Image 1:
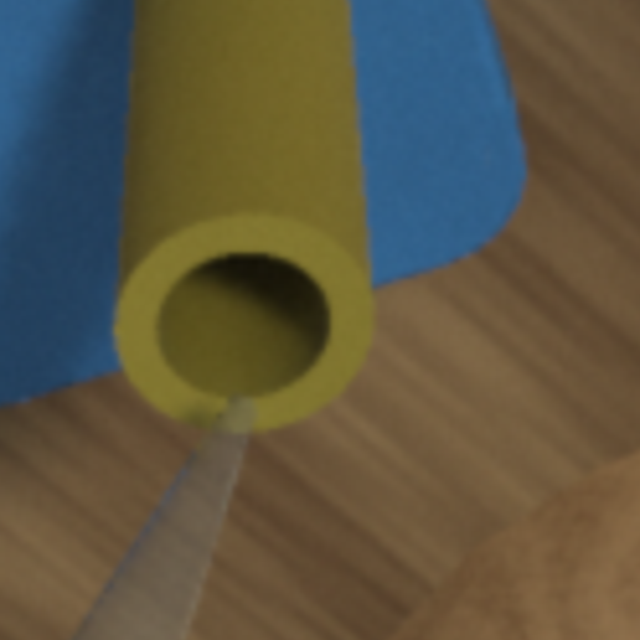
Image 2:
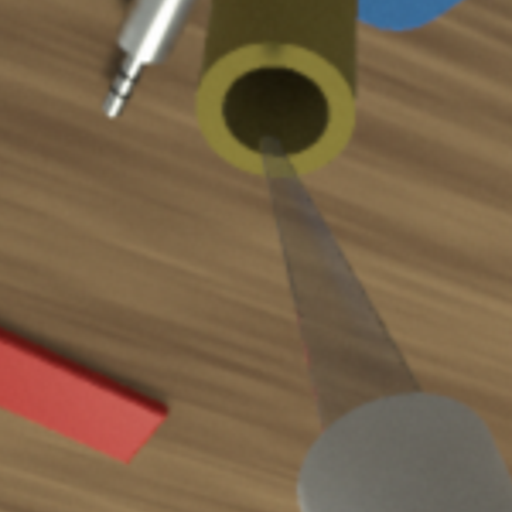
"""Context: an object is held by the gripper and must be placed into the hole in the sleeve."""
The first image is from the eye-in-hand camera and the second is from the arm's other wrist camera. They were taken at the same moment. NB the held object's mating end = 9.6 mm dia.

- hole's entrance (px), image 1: (242, 327)
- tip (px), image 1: (241, 408)
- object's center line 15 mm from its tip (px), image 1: (176, 543)
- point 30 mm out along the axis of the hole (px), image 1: (245, 613)
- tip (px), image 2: (268, 144)
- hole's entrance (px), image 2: (276, 112)
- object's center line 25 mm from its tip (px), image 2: (322, 282)
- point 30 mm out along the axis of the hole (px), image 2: (259, 294)
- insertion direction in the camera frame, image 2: [-0.08, -0.65, 0.76]
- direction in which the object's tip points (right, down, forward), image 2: [-0.32, -0.58, 0.75]
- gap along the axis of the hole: 7.7 mm
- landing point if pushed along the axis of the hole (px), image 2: (272, 102)
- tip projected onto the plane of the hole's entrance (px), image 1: (240, 343)

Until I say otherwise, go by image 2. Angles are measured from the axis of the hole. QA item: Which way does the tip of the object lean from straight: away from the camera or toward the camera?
The tip leans 5.5° away from the camera.

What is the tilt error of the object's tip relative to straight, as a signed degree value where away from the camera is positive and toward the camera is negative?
+5.5°

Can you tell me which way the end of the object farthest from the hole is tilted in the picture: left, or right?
Right

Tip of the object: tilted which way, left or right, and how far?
13.3° to the left
